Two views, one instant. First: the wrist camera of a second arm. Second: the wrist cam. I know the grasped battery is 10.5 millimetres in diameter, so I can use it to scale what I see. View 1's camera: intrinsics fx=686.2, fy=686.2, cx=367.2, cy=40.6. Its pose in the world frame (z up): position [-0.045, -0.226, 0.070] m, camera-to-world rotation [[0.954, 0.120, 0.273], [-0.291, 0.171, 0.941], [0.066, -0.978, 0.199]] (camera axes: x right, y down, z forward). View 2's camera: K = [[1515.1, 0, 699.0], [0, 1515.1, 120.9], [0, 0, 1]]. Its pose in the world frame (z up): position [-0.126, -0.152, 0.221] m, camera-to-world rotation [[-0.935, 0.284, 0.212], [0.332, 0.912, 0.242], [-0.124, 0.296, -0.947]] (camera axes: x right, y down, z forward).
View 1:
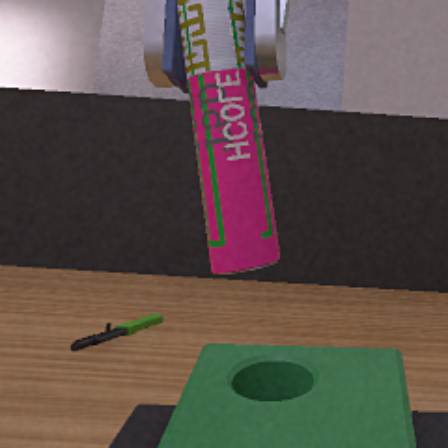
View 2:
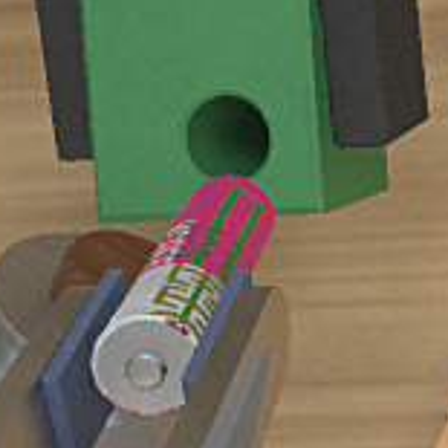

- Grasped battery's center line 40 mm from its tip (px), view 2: (157, 349)

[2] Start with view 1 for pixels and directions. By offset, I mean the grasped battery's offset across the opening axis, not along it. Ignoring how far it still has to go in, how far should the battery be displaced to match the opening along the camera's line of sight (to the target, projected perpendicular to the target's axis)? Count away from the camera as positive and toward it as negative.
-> -9.1 mm

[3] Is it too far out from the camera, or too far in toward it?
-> Too far out from the camera, 9.1 mm.

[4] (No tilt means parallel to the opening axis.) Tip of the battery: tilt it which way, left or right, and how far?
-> 10° to the left

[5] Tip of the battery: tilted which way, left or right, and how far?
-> 10° to the right
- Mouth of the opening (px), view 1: (273, 376)
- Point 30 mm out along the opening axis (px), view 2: (112, 161)

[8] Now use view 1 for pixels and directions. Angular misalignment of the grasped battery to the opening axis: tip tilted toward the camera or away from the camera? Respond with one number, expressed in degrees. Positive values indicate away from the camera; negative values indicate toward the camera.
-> -14

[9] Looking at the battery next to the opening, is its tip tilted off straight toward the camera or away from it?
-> Its tip is tilted off toward the camera.
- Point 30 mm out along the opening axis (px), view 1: (281, 166)
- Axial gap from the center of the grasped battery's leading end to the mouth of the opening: 12.3 mm
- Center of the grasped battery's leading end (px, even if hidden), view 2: (231, 215)
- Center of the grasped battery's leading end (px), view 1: (246, 267)
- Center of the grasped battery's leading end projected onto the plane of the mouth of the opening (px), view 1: (244, 346)
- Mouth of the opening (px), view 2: (225, 139)
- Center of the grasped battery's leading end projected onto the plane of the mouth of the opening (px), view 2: (270, 202)
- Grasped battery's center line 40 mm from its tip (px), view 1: (212, 16)
